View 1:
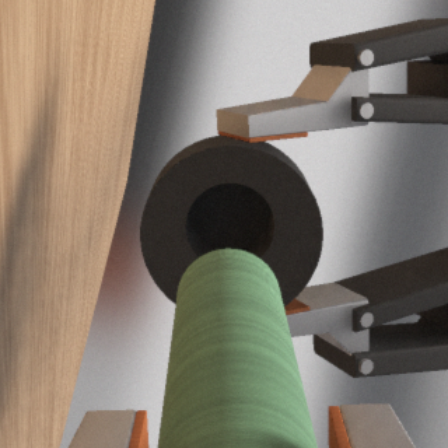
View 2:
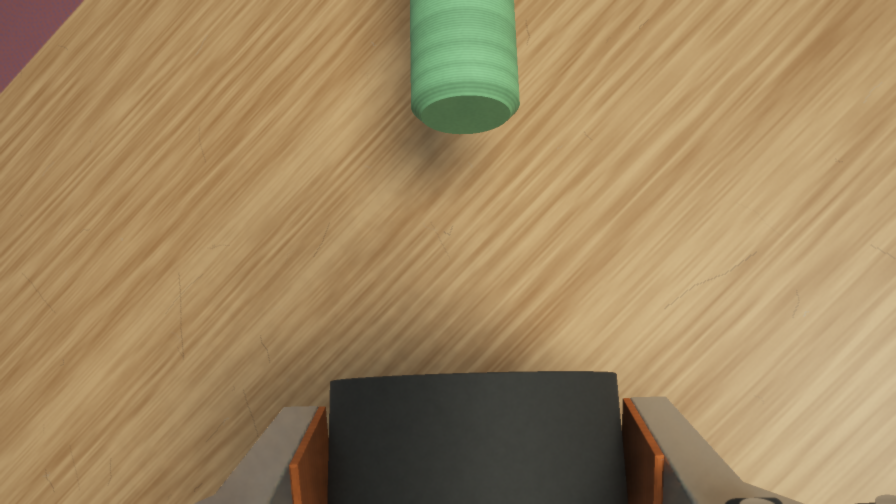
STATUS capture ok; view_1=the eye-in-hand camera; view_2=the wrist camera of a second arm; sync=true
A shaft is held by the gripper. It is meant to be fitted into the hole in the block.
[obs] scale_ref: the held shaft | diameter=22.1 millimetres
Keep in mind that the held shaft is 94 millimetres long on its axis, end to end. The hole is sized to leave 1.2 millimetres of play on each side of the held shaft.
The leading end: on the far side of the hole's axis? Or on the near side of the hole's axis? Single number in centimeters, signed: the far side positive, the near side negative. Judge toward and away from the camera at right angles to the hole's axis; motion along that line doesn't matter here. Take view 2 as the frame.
0.1
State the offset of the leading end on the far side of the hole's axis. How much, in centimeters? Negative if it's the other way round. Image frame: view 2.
0.1
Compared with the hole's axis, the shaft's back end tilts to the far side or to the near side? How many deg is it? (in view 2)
near side, 0.6 degrees
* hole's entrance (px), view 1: [230, 226]
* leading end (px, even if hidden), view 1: [228, 295]
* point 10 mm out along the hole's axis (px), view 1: [230, 236]
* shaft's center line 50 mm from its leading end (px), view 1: [233, 395]
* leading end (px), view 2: [465, 116]
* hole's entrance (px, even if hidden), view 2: [487, 377]
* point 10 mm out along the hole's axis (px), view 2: [485, 322]
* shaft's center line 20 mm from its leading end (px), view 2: [462, 27]
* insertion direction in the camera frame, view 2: [0.03, 0.97, -0.24]
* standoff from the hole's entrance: 5.2 cm
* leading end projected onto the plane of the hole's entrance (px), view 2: [474, 378]
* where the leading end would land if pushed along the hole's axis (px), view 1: [227, 235]
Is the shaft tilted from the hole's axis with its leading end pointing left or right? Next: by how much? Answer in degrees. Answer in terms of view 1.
left, 0.6 degrees
